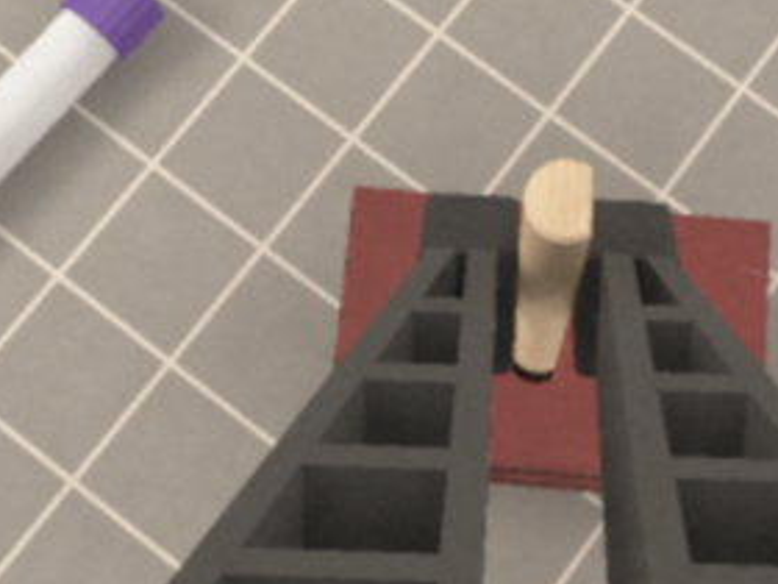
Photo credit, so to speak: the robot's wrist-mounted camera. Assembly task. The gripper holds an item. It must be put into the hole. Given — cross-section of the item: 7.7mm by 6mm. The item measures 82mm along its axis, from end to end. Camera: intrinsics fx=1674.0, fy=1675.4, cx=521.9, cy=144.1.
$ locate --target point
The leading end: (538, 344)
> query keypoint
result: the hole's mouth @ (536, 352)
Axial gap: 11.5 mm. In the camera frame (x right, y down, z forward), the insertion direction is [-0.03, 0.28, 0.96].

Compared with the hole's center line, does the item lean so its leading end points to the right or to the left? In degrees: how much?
1 degree right
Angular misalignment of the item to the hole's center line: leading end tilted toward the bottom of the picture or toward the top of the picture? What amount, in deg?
1 degree up
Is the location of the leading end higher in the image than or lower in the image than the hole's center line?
Lower
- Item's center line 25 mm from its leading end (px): (545, 312)
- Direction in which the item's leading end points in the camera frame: [-0.02, 0.27, 0.96]
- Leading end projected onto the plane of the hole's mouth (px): (535, 357)
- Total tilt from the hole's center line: 1 degree
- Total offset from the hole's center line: 0.7 mm
